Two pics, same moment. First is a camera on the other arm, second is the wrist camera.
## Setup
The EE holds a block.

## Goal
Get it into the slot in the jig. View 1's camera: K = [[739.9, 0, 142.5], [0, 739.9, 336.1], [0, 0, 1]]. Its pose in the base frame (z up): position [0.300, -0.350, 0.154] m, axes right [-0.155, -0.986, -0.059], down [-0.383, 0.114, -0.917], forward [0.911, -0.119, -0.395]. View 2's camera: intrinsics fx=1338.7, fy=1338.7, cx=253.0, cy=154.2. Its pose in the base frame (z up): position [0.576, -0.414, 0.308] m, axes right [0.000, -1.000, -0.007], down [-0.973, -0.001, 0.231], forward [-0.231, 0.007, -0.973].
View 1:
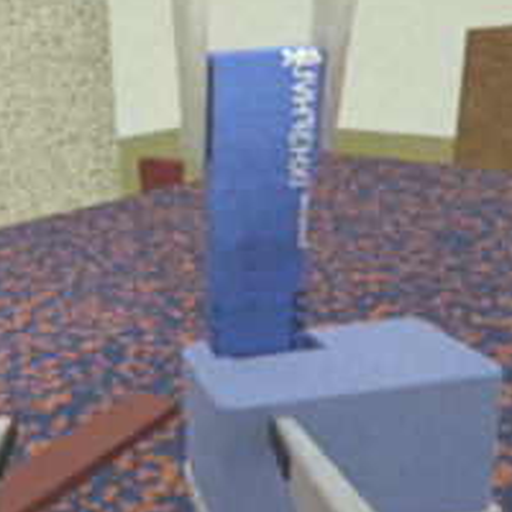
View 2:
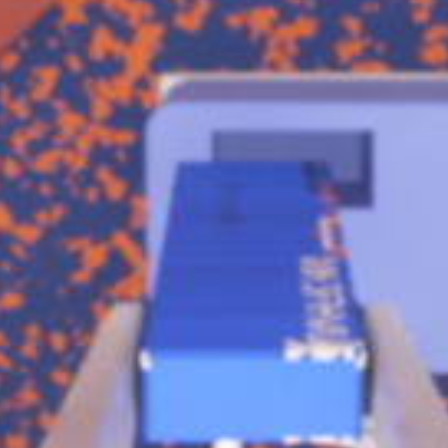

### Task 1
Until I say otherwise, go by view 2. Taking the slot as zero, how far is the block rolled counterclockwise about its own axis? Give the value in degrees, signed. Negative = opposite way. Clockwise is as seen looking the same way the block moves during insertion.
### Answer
0
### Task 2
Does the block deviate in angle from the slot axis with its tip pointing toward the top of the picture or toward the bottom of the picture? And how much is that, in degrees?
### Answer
Up, 7°
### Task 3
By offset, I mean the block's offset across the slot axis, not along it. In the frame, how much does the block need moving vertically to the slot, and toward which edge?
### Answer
4 mm, toward the top edge
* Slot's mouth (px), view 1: x=273, y=346
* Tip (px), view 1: x=253, y=345
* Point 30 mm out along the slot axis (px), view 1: x=271, y=256
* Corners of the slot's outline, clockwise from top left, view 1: x=220, y=344, x=310, y=333, x=328, y=348, x=232, y=360
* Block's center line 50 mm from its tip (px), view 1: x=257, y=191
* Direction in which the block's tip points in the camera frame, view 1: [0.04, 0.90, 0.44]
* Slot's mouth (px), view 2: x=293, y=169
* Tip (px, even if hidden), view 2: x=253, y=193
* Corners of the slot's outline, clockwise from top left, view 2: x=212, y=129, x=374, y=129, x=373, y=209, x=212, y=209
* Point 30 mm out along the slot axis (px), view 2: x=297, y=197
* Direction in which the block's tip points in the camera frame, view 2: [0.00, -0.28, 0.96]
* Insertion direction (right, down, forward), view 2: [0.01, -0.15, 0.99]
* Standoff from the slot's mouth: 3 mm
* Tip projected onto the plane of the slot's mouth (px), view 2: x=253, y=191
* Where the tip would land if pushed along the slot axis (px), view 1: x=253, y=353
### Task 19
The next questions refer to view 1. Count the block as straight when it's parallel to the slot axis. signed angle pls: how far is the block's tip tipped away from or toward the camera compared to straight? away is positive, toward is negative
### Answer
+7°
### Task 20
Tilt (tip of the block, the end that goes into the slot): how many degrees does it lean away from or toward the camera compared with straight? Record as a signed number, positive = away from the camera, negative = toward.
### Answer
7°
